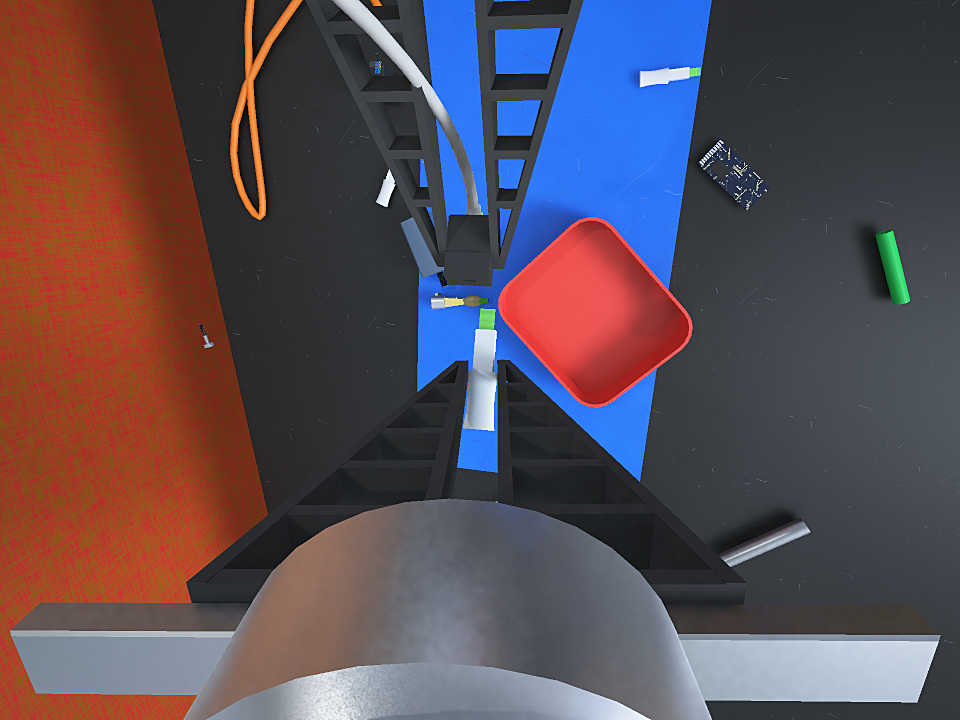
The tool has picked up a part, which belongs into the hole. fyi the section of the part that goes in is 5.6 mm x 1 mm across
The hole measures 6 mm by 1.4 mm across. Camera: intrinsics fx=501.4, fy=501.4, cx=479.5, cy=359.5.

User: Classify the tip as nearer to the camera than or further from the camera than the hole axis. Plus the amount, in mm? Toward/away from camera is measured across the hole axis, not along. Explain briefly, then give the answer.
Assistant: Tip at (488, 309), hole at (468, 281)
Gap along the axis ≈ 10.7 mm
Pushed straight in, it lands at (490, 281)
Its miss has a component of 1.9 px nearer to the camera
Scale that way ≈ 0.76 px/mm
Offset = 1.9 / 0.76 = 2.5 mm
So: nearer, 2.5 mm
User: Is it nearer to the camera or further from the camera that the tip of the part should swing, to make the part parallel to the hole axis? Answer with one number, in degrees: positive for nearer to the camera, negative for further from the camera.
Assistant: 0
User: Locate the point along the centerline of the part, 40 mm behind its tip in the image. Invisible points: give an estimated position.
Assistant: (479, 418)
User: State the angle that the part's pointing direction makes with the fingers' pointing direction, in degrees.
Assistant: 64°
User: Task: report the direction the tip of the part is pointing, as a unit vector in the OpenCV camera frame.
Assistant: [0.08, -0.99, 0.13]
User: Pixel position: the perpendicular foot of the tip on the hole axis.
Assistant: (465, 308)
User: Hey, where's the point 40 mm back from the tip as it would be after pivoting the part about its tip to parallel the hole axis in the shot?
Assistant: (479, 418)
